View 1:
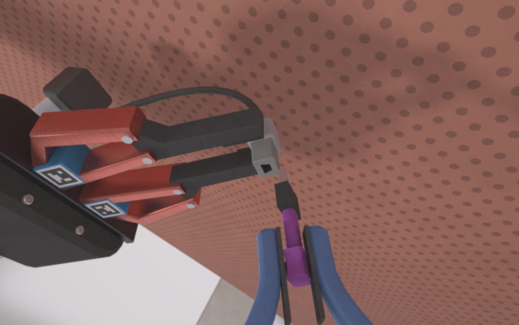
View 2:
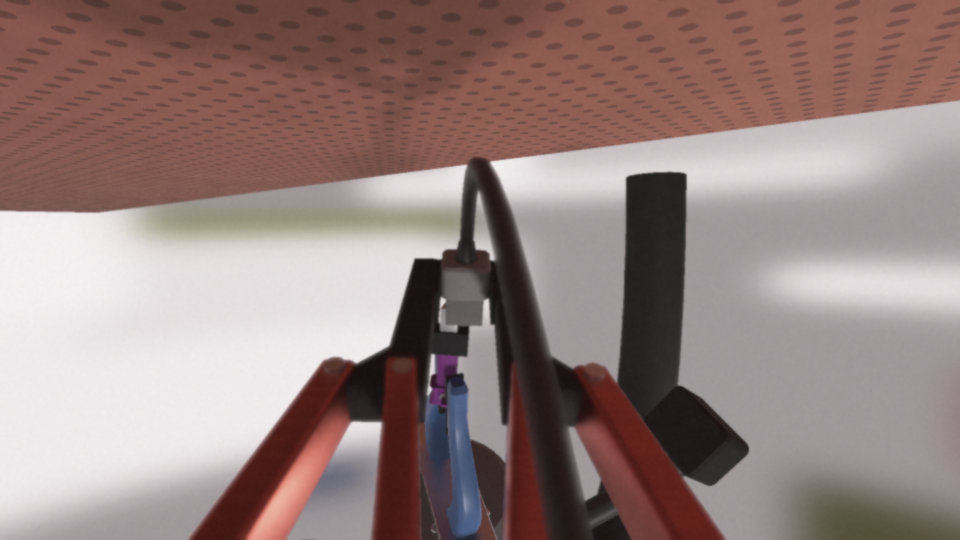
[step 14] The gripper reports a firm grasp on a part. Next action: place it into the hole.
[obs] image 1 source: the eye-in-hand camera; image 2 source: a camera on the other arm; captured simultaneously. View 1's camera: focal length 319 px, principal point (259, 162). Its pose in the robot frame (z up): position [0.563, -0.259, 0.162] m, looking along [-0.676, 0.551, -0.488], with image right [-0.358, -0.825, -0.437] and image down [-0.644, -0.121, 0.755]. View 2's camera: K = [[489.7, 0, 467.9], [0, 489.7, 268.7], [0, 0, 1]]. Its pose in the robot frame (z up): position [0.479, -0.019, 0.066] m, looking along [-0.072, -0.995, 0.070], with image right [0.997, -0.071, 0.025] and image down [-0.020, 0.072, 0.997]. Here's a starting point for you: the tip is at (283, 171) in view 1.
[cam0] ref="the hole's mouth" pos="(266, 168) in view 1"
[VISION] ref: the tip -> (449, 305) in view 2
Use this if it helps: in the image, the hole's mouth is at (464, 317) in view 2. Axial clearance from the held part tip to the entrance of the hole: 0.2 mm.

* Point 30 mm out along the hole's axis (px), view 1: (273, 229)
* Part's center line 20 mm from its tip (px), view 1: (289, 210)
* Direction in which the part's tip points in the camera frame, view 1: [-0.08, -0.78, 0.62]
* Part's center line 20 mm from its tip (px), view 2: (448, 347)
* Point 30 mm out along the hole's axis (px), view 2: (461, 378)
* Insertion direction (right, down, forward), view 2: [0.03, -0.82, -0.57]
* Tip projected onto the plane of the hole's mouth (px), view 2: (449, 305)
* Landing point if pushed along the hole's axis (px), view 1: (283, 171)
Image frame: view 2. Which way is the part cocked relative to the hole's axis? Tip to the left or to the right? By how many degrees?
1° right
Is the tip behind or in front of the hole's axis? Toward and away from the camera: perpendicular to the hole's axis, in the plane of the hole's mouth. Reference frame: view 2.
Behind
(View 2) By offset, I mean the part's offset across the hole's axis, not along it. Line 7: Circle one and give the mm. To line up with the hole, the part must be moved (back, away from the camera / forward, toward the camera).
Forward, toward the camera, 6.3 mm
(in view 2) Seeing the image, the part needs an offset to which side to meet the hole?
The right
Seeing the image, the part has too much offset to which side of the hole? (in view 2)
The left
